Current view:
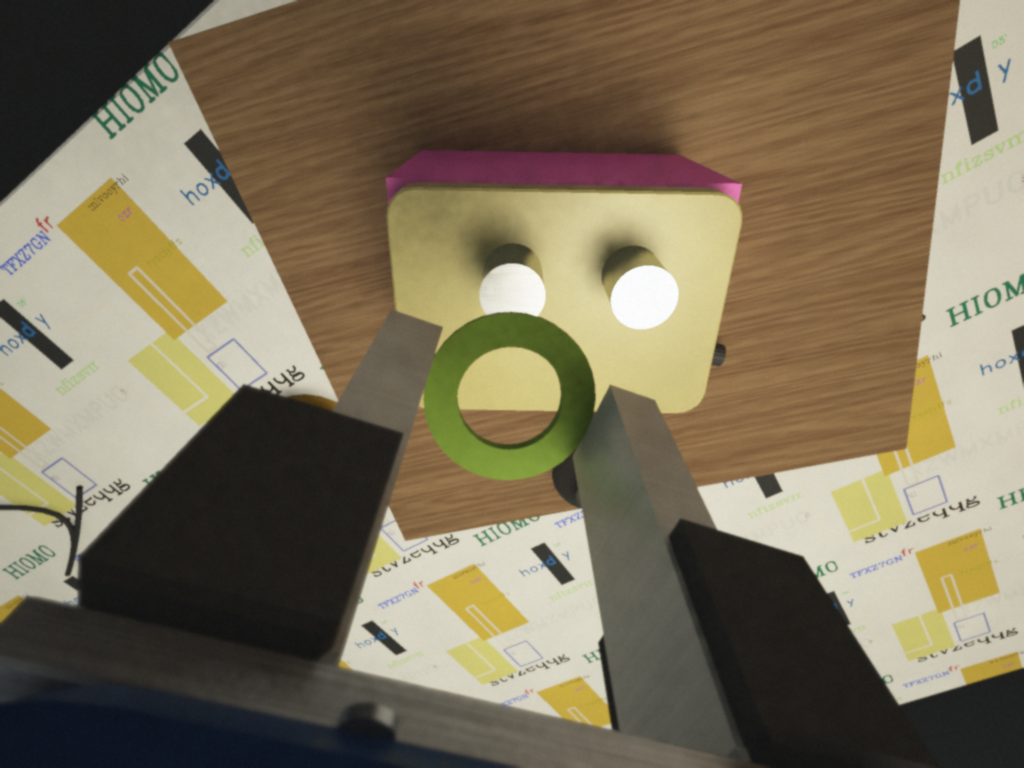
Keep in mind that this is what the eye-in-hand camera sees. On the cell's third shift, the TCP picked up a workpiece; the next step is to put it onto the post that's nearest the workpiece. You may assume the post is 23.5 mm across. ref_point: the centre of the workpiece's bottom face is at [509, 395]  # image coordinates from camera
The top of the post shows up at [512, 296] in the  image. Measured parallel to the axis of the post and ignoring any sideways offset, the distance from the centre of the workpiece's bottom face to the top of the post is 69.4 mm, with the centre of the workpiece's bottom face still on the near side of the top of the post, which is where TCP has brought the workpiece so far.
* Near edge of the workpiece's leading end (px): [509, 311]
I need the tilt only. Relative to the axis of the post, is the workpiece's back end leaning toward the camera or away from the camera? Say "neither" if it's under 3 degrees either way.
Toward
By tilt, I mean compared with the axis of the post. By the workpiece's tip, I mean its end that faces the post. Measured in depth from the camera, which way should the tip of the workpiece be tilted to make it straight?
Toward the camera
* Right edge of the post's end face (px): [545, 296]
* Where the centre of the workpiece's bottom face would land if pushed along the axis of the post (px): [511, 297]
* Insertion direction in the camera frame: [0.01, -0.49, 0.87]
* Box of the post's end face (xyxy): [479, 264, 544, 326]
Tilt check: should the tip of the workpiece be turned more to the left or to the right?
right
